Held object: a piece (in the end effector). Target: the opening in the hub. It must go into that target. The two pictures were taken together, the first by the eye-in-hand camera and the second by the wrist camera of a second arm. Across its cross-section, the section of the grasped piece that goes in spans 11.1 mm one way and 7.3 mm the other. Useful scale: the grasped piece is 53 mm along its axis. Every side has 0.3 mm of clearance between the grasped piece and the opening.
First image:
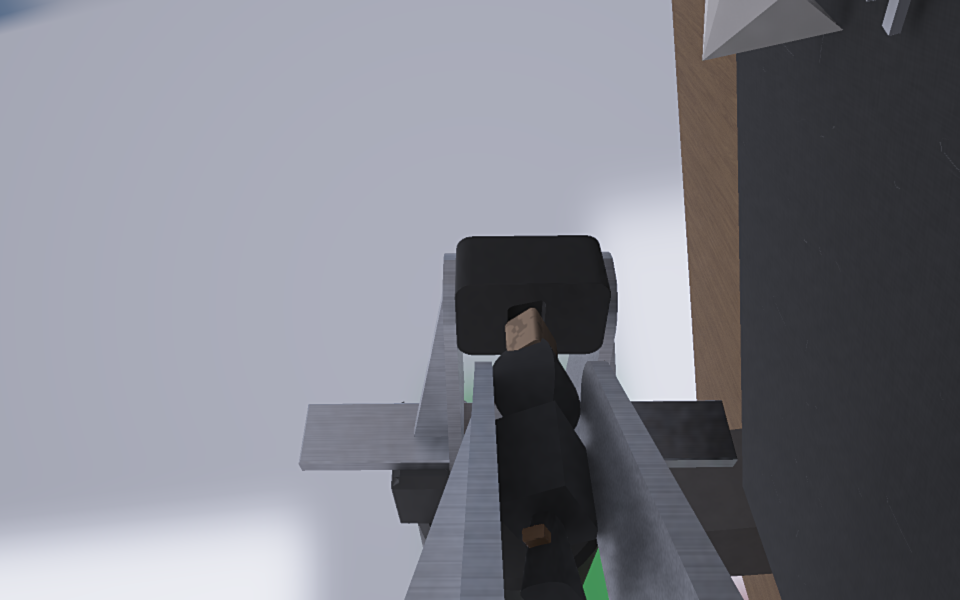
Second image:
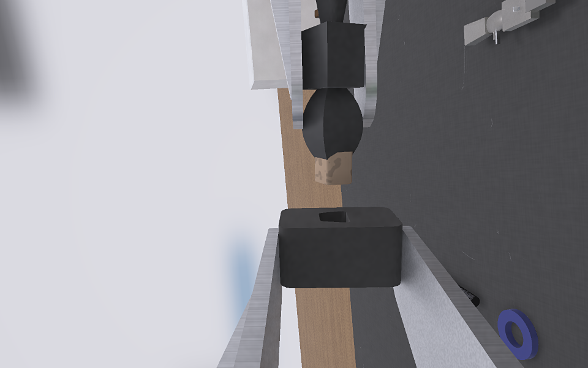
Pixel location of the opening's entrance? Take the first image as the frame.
(525, 321)
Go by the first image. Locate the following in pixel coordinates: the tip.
(529, 330)
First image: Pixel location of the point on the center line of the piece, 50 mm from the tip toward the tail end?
(553, 580)
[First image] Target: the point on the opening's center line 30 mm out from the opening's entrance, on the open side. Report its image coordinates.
(535, 438)
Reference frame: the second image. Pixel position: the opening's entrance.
(333, 216)
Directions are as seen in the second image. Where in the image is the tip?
(331, 181)
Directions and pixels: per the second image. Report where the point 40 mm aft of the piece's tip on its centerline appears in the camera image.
(331, 32)
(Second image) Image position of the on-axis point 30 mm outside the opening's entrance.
(333, 104)
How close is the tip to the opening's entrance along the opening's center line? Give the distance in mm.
8.6 mm
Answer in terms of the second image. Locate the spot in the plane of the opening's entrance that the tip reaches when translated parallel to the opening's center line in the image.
(331, 211)
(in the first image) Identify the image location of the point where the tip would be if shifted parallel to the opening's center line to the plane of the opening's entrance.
(526, 300)
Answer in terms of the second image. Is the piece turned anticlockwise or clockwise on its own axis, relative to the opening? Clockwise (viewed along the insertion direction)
anticlockwise
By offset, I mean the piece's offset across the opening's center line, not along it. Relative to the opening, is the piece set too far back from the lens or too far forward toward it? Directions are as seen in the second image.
Too far back from the lens, 5.8 mm.
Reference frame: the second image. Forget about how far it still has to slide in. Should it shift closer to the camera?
Yes
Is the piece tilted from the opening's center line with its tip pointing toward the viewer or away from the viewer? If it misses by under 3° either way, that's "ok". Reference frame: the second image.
ok
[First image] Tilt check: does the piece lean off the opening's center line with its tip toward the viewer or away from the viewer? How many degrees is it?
0°
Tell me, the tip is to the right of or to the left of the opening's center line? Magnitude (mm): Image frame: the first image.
right, 0.5 mm
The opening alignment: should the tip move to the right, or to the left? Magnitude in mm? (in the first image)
left, 0.5 mm
